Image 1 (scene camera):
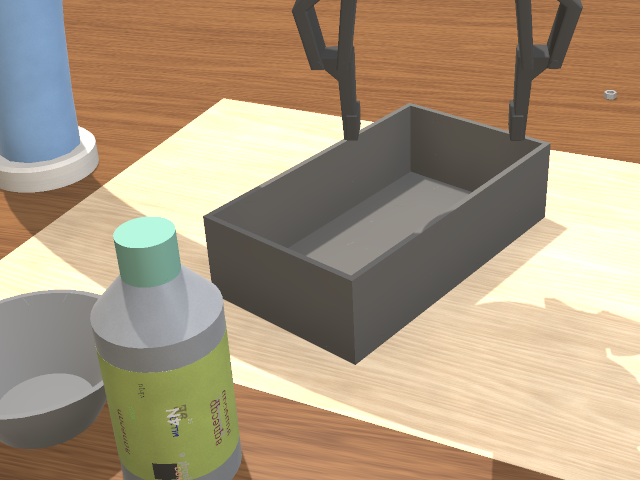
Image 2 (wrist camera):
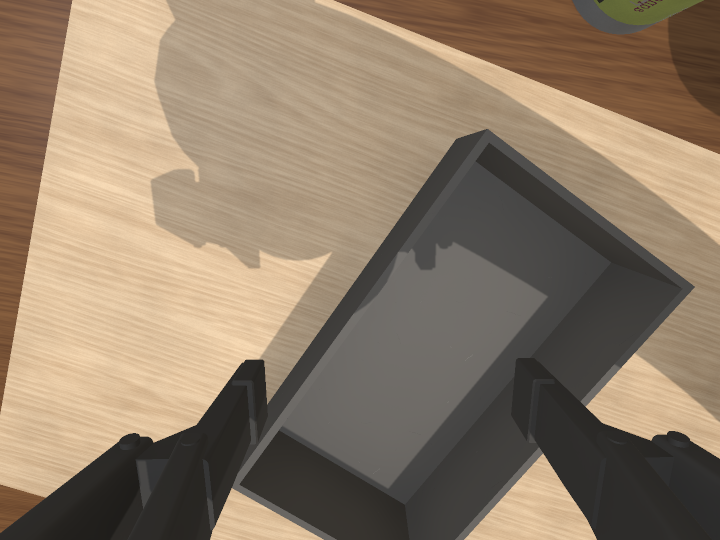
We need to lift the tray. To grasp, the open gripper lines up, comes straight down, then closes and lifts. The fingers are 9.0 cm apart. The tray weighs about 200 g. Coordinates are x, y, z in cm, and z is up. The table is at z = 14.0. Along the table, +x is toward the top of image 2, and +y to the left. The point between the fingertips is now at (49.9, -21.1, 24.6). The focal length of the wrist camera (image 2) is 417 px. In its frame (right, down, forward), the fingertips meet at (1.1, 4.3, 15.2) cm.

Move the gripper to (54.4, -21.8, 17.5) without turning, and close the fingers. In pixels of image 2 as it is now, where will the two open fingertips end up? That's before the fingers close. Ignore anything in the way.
(306, 236) and (485, 235)

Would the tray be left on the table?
No.
